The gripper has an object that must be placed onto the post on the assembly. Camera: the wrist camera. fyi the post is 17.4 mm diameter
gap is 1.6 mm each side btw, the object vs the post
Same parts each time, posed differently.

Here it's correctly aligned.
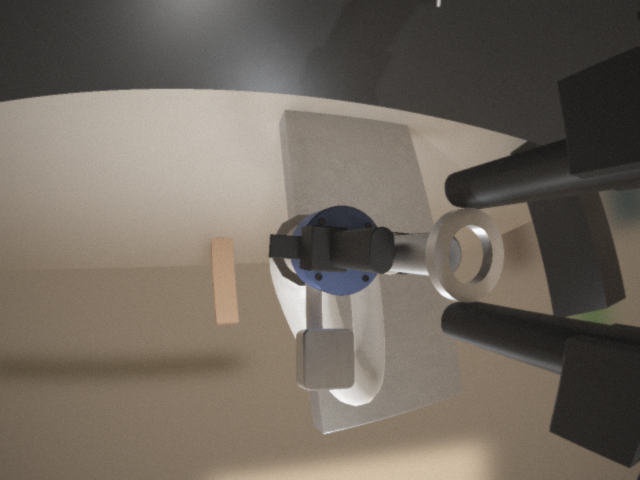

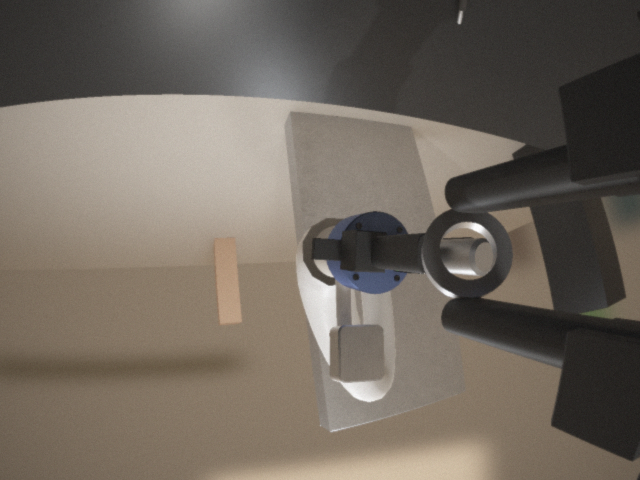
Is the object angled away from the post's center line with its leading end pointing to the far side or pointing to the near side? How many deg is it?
29 deg to the far side
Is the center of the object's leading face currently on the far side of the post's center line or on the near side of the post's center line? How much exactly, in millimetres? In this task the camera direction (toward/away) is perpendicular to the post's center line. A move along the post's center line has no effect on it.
29 mm to the near side
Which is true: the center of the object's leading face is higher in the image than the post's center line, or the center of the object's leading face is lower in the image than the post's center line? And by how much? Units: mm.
1 mm higher
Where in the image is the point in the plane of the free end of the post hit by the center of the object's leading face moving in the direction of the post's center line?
(434, 254)
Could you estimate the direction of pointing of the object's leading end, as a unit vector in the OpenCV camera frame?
[0.21, 0.33, 0.92]

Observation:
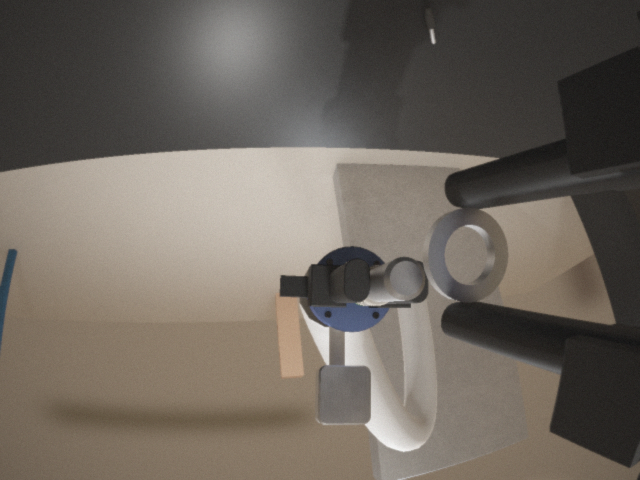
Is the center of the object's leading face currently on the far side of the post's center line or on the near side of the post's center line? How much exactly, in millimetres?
18 mm to the far side
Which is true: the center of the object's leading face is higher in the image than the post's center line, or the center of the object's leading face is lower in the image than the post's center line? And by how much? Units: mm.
2 mm higher
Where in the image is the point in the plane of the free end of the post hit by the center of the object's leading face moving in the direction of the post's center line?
(444, 261)
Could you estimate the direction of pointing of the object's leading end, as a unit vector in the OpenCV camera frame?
[-0.08, 0.04, 1.00]

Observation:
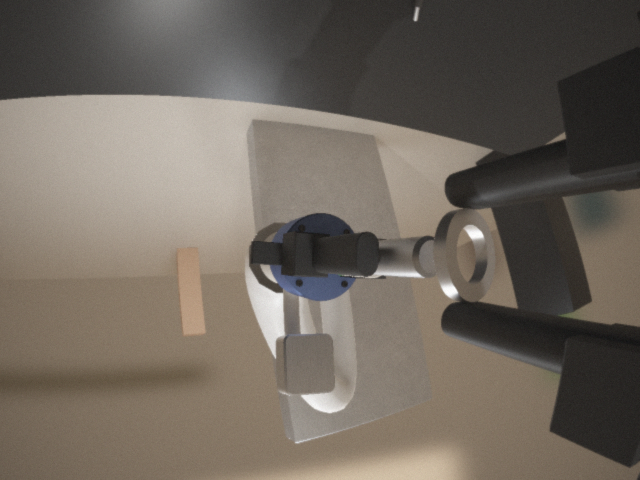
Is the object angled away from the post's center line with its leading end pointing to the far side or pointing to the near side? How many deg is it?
11 deg to the near side
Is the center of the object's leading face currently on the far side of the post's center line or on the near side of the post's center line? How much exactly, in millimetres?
2 mm to the near side
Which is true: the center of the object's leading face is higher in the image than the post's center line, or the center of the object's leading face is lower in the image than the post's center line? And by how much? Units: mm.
0 mm
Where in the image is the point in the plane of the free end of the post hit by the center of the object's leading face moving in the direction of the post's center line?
(427, 256)
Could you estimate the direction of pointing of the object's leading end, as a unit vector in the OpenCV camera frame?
[-0.53, 0.11, 0.84]

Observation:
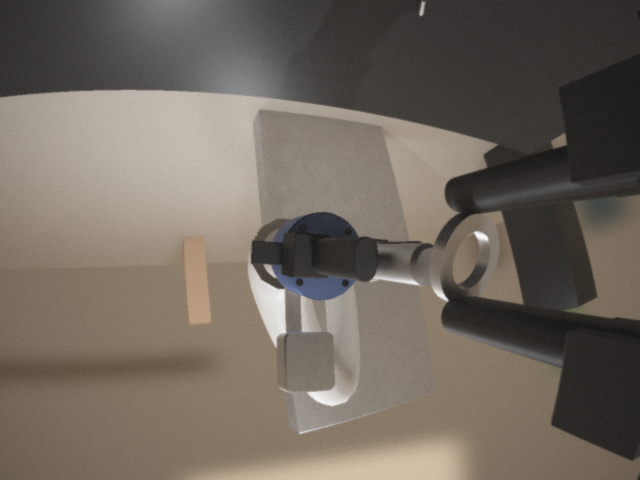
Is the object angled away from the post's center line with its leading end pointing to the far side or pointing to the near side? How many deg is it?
7 deg to the near side
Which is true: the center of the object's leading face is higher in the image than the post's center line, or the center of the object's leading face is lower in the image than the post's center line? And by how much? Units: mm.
4 mm higher
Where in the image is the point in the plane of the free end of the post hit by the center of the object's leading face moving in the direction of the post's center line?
(430, 255)
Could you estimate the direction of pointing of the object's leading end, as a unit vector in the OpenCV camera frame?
[-0.43, -0.22, 0.87]
